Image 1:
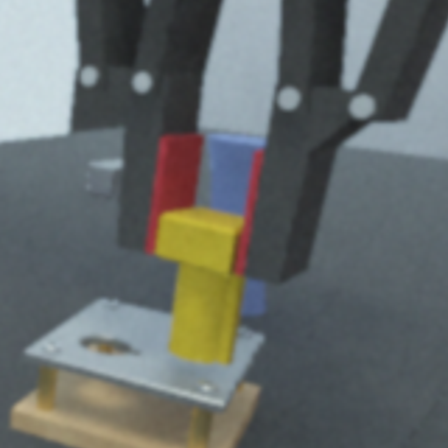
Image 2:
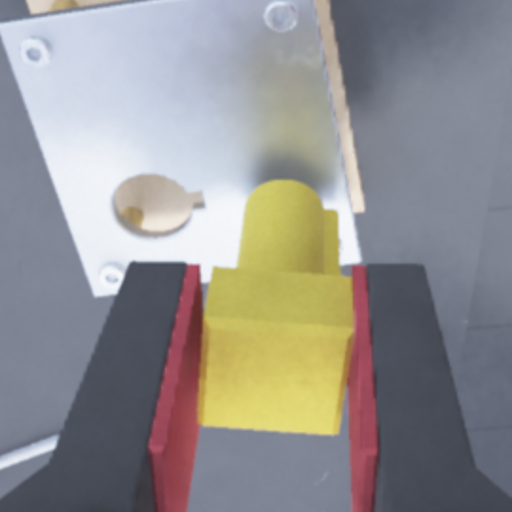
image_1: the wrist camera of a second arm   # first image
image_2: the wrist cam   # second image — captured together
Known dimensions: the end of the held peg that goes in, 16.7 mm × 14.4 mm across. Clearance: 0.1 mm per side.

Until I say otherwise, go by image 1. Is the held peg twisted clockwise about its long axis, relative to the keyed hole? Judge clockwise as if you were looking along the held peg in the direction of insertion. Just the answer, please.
yes
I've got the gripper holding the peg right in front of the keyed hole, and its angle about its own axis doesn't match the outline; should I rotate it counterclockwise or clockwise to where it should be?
Rotate it 15.5° counterclockwise.
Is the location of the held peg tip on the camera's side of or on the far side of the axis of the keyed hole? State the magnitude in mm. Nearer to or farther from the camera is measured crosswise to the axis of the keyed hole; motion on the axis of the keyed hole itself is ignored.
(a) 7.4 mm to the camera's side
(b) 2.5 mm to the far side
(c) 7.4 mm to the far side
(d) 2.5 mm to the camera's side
a
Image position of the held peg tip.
(195, 352)
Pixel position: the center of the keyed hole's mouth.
(106, 344)
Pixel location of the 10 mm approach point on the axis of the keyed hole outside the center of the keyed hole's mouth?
(110, 310)
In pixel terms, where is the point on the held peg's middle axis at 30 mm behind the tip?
(212, 240)
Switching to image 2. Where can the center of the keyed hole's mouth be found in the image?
(151, 208)
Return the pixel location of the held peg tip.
(284, 213)
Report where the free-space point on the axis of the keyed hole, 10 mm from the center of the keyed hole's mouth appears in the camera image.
(140, 245)
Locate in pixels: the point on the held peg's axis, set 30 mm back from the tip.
(275, 348)
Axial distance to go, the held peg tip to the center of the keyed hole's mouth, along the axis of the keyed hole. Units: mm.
4.5 mm
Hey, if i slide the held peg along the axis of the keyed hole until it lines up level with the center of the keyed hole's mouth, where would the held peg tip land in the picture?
(285, 197)
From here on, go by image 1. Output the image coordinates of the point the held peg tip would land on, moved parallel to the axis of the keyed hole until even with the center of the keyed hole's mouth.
(193, 368)
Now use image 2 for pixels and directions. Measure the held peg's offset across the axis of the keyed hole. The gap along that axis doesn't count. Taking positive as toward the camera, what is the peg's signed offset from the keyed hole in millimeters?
+7.1 mm
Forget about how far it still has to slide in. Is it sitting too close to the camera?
Yes
